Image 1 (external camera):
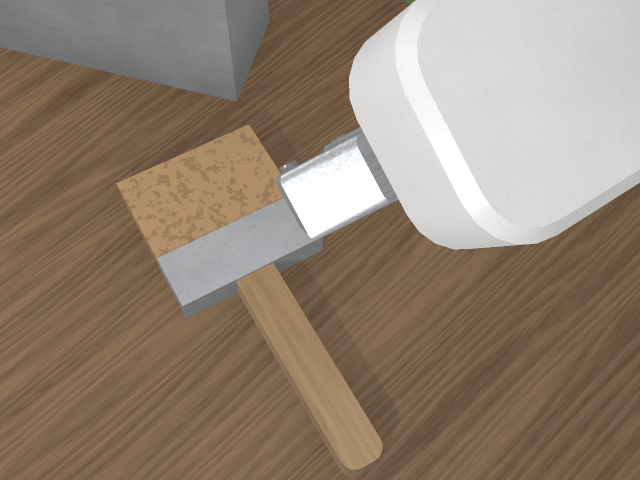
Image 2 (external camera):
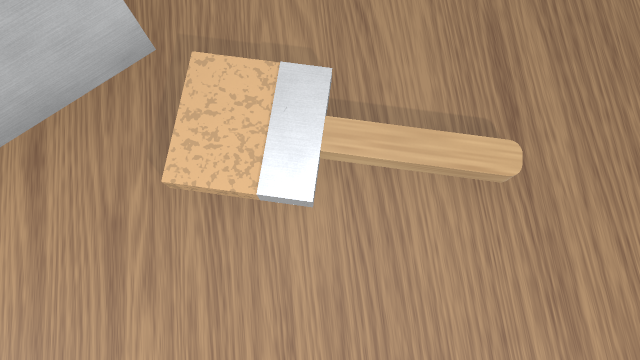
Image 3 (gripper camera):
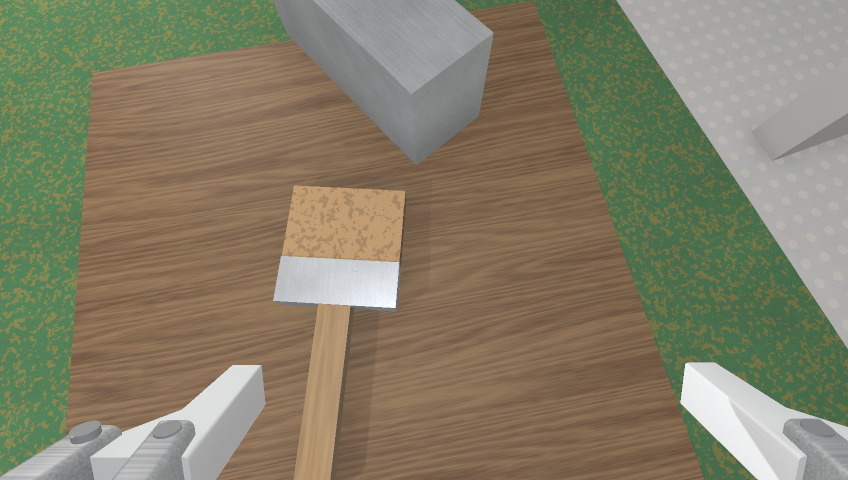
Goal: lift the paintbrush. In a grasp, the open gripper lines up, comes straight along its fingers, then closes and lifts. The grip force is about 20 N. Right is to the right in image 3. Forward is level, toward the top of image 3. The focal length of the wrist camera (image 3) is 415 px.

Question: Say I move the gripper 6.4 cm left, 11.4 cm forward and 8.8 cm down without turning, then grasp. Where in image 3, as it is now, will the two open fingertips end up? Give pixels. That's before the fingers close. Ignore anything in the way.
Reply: (234, 159) and (428, 156)

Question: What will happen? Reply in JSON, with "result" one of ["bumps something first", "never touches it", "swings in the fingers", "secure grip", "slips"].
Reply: {"result": "never touches it"}
